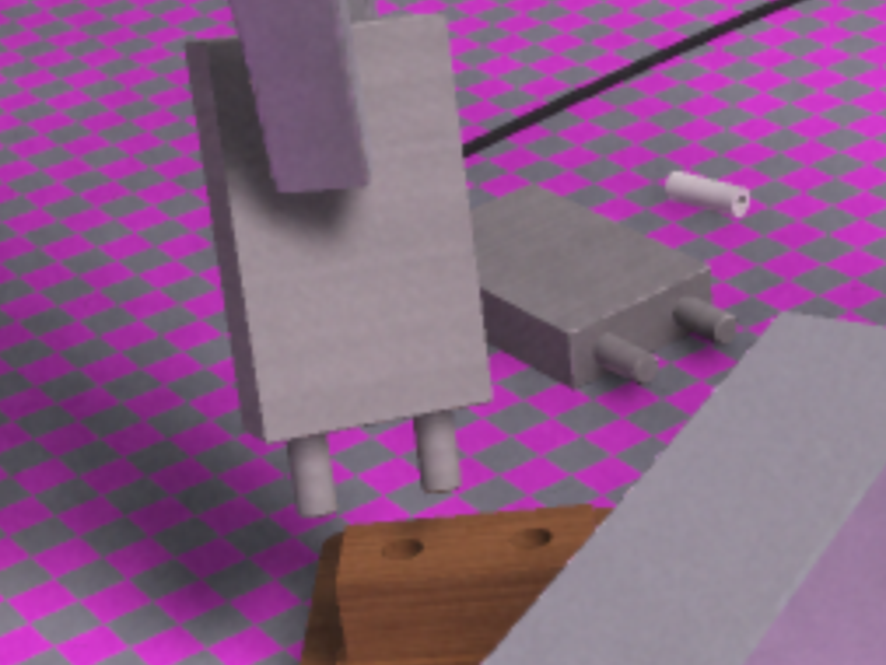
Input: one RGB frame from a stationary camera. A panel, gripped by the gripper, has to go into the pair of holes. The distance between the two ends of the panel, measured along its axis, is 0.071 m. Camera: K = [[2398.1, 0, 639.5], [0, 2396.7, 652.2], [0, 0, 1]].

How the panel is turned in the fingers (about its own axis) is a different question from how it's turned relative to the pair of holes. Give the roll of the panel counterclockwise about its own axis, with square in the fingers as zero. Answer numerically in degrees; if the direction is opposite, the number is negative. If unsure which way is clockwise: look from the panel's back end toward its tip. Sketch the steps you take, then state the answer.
Across its tip, its midline runs from (298, 518) to (460, 485)
Square in the fingers, that would run from (296, 510) to (465, 493)
So it's rolled about 25° counterclockwise
Answer: 25
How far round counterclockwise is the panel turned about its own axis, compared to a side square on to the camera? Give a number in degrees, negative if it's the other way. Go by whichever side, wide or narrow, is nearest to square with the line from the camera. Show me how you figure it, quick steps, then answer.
Across its tip, its midline runs from (298, 518) to (460, 485)
Square to the camera, that would run from (295, 513) to (465, 490)
So it's rolled about 17° counterclockwise
Answer: 17
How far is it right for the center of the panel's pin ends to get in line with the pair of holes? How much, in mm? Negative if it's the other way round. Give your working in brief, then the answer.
Tip at (380, 501), pair of holes at (466, 543)
Gap along the axis ≈ 9.2 mm
Pushed straight in, it lands at (389, 553)
Its miss has a component of 78.2 px left
Scale that way ≈ 6.42 px/mm
Offset = 78.2 / 6.42 = 12.2 mm
Answer: 12.2
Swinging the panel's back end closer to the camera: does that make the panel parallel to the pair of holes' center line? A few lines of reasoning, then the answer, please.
If it were straight, the panel would be seen about 62° from end-on
It's seen about 77° from end-on
Its back end leans 77 - 62 = 15° farther from the camera, so its tip points closer to the camera
Answer: yes
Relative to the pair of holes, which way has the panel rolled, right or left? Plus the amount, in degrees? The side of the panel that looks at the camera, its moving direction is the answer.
right, 25°
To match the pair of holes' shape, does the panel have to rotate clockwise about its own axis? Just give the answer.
yes
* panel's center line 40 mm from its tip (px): (344, 242)
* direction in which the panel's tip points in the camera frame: [0.10, 0.95, 0.30]
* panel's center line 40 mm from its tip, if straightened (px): (340, 260)
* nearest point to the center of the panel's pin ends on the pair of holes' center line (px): (459, 492)
